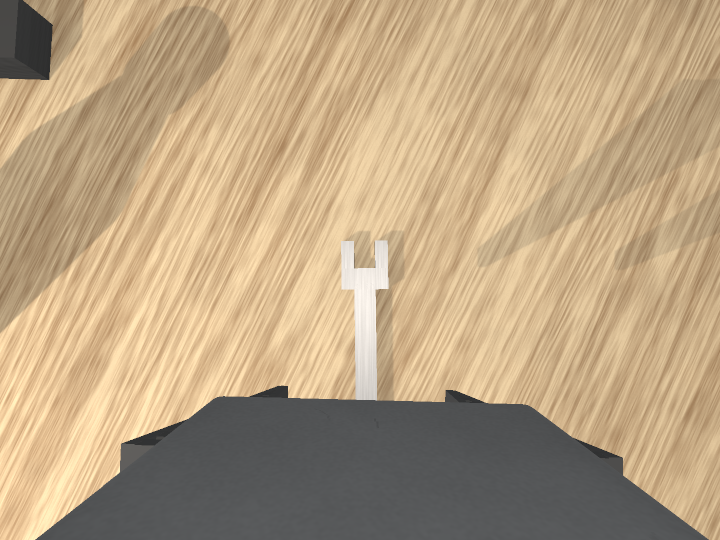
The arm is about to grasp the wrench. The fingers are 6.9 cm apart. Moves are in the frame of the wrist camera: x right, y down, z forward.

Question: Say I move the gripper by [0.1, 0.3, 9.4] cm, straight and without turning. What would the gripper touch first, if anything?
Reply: The table

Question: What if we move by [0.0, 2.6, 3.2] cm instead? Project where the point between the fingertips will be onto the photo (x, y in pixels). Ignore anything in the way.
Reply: [365, 427]

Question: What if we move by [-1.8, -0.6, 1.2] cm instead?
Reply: [328, 378]

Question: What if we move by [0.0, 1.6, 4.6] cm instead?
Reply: [364, 397]

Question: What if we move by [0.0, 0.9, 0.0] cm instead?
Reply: [366, 420]
